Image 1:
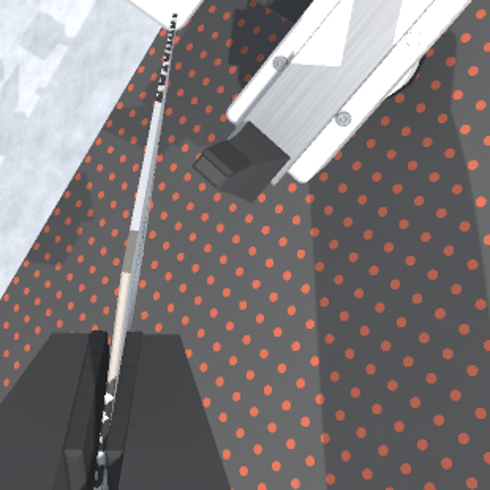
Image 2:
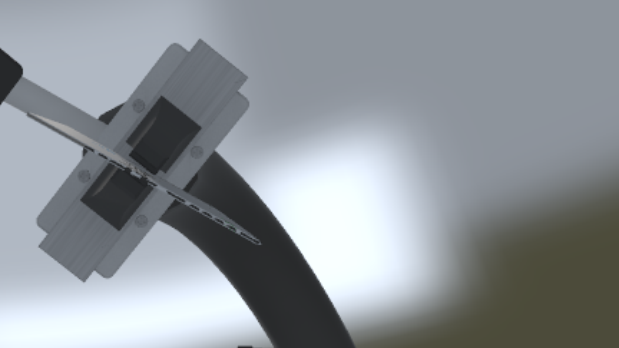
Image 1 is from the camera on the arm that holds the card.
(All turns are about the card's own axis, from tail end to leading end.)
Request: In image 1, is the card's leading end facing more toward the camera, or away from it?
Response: Away

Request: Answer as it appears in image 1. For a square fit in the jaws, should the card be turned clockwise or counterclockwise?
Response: Counterclockwise
